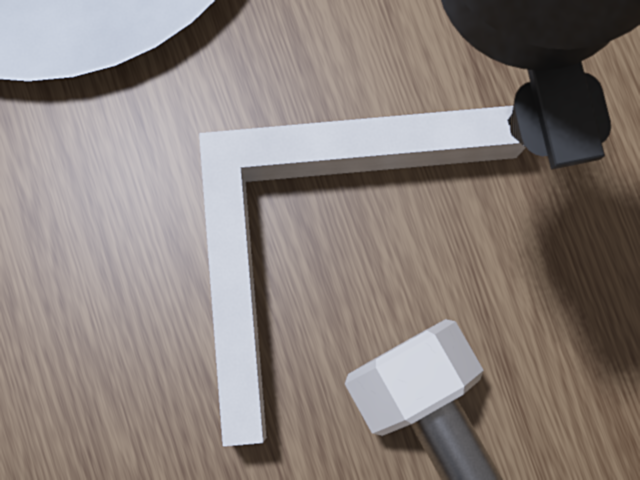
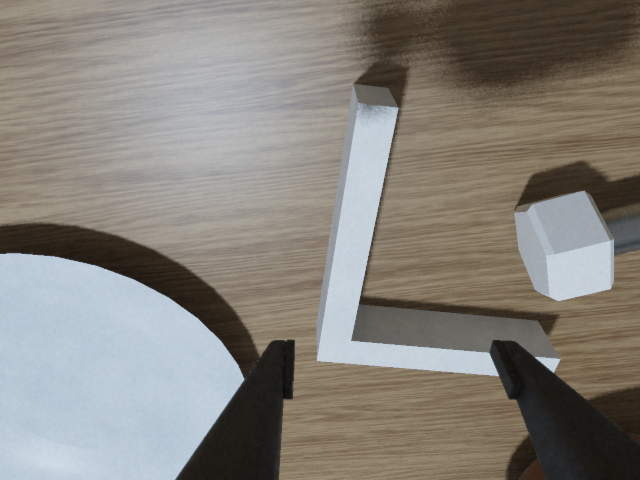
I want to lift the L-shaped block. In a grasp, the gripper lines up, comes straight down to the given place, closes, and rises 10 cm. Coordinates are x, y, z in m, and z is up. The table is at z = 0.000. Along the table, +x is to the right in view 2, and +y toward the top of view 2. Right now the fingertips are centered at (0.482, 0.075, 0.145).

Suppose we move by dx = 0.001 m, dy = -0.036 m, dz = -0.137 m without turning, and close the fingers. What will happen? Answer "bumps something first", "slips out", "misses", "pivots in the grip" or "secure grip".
secure grip

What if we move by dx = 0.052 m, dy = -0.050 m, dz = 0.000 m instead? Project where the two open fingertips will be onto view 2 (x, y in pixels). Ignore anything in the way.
(459, 460) and (622, 460)

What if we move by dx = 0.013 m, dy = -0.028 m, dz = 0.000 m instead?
(339, 415) and (515, 415)

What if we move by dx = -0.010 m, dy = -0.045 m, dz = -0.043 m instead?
(277, 355) and (412, 355)

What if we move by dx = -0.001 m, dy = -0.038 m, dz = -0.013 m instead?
(295, 402) and (454, 402)

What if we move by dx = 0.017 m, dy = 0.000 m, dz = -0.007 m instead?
(356, 327) and (543, 328)

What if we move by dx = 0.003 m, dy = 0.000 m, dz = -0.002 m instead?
(307, 340) and (500, 341)

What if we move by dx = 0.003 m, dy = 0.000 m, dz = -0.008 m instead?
(308, 325) and (493, 325)

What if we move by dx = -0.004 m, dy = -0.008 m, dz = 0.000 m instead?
(282, 368) and (471, 368)
